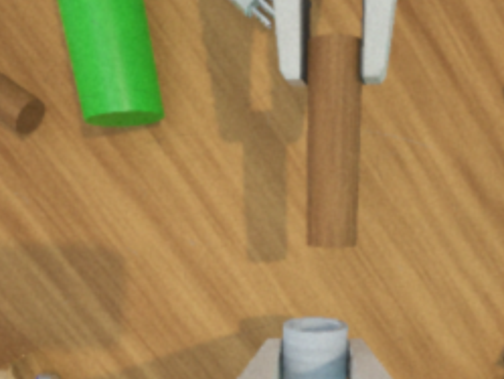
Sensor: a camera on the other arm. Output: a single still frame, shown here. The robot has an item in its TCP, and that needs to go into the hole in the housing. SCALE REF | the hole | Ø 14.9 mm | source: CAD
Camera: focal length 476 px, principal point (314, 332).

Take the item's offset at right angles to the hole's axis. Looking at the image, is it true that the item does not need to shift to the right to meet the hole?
Yes
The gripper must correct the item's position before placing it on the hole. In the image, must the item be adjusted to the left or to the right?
To the left
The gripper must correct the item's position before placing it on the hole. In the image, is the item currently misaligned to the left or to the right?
To the right
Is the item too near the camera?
Yes
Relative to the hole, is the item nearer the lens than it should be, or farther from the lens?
Nearer
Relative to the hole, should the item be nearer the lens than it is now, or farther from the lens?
Farther
